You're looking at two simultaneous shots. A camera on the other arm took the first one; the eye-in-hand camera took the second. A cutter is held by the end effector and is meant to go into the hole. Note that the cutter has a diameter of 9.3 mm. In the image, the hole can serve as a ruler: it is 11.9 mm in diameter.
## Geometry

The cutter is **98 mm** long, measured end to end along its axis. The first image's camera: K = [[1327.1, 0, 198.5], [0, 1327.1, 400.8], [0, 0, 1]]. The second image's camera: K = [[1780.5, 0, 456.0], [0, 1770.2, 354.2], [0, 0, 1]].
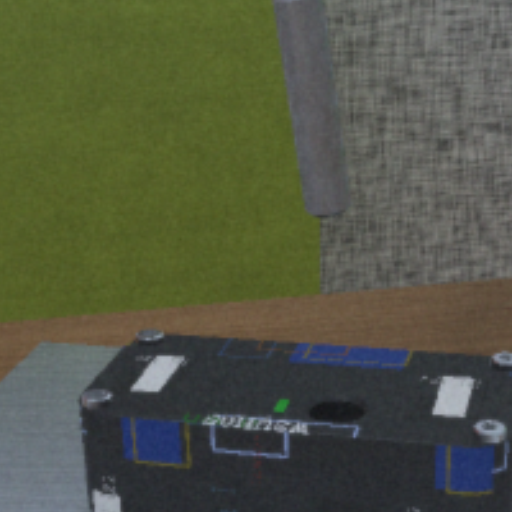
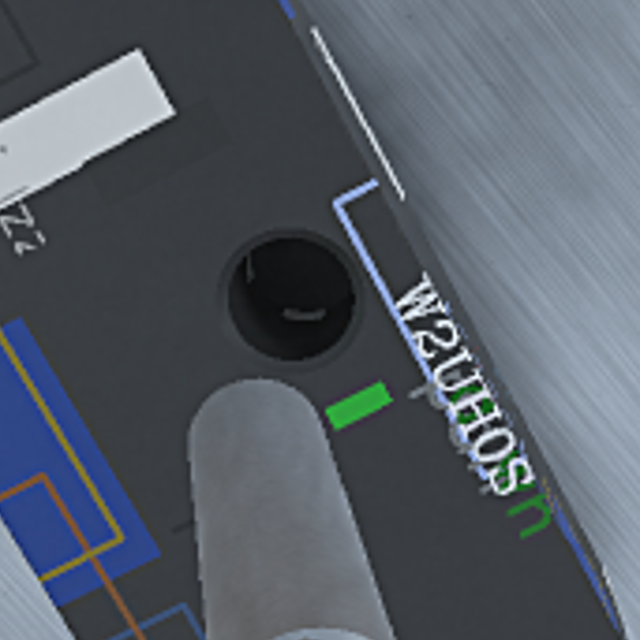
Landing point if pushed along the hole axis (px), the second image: (295, 313)
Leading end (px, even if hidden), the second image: (255, 438)
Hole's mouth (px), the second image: (290, 301)
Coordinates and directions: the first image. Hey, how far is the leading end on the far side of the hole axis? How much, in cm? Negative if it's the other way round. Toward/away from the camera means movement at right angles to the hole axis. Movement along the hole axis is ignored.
0.04
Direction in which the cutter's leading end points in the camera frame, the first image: [0.18, 0.86, 0.48]
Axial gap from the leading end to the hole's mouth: 4.37 cm
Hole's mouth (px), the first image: (336, 408)
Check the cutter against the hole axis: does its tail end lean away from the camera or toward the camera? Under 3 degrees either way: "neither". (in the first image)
Toward
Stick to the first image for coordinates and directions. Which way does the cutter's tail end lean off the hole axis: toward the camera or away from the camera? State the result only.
Toward
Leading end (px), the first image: (328, 209)
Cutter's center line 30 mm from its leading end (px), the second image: (292, 609)
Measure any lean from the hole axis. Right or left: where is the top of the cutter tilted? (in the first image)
left
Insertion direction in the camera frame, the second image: [-0.02, -0.22, 0.97]
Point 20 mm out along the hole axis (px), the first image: (335, 321)
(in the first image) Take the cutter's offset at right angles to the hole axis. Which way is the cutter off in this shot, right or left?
It's off to the left.
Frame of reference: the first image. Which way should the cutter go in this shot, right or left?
It should go right.
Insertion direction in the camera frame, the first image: [0.05, 0.91, 0.42]
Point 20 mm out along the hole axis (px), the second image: (274, 348)
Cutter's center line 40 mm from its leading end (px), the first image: (299, 9)
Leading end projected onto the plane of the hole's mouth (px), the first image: (330, 407)
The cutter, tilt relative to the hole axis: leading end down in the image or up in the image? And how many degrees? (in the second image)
Up, 2 degrees
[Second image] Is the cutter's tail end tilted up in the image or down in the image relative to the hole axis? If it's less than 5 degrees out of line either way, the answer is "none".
none
